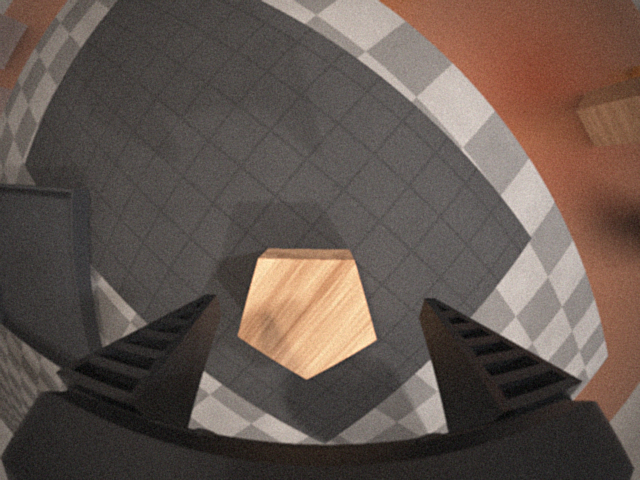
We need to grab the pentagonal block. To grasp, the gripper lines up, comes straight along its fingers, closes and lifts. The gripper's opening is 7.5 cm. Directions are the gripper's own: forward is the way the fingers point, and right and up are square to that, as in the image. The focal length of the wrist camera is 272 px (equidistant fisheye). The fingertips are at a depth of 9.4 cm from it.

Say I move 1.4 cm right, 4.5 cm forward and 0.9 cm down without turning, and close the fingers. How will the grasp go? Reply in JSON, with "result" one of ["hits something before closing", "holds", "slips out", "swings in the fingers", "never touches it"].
{"result": "hits something before closing"}

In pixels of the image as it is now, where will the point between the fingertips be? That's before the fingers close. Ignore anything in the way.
(348, 266)

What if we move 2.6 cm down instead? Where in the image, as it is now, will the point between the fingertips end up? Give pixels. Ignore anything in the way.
(319, 358)

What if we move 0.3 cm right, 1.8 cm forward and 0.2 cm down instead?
(328, 286)

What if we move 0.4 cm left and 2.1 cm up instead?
(309, 258)

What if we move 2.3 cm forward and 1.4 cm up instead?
(321, 247)

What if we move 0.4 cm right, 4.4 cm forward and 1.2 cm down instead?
(328, 273)

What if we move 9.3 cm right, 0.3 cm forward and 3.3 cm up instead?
(550, 226)
